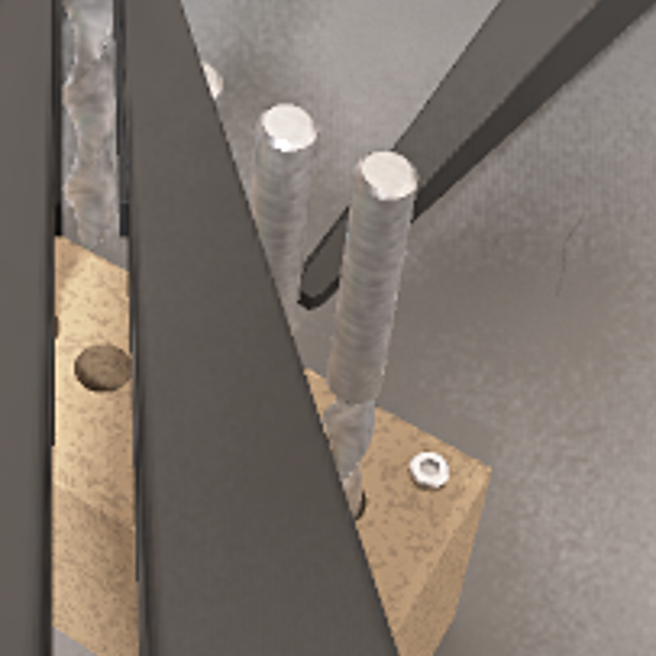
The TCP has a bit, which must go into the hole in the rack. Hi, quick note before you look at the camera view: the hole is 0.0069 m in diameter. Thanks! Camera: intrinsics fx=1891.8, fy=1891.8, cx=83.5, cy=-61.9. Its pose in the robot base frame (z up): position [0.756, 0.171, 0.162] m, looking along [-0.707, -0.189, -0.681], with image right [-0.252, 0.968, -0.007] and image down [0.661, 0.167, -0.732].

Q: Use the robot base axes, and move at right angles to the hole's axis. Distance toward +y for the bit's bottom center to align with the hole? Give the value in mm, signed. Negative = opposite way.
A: 1
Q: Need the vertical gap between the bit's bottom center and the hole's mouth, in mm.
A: 27 mm
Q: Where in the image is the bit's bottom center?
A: (89, 231)
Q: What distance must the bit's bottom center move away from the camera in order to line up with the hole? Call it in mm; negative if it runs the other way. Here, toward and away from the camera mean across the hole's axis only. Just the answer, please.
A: 1
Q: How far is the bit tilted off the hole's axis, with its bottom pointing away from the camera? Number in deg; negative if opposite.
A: -1
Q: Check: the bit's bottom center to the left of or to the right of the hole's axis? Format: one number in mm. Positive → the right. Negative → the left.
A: -1
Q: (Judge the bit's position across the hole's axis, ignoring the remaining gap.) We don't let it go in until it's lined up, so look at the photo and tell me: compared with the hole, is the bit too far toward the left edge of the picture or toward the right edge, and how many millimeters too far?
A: Toward the left edge, 1 mm
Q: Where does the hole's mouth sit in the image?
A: (103, 368)
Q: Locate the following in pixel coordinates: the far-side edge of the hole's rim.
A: (102, 343)
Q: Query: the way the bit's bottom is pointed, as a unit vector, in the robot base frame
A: [0.02, 0.00, -1.00]
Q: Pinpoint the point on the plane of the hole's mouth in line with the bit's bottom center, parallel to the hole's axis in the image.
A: (90, 374)
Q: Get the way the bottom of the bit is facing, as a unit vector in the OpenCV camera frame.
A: [0.01, 0.74, 0.67]
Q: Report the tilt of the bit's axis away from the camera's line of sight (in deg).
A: 39°
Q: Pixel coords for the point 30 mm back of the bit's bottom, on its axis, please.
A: (88, 33)
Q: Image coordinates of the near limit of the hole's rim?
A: (103, 393)
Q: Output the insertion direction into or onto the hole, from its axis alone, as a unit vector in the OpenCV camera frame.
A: [0.01, 0.73, 0.68]
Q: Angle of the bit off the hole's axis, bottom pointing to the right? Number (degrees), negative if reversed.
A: 0
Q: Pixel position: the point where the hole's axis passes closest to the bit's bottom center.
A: (103, 224)
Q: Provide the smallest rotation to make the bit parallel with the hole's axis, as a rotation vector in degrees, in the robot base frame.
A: [0, 1, 0]
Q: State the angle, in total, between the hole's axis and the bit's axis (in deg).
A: 1°
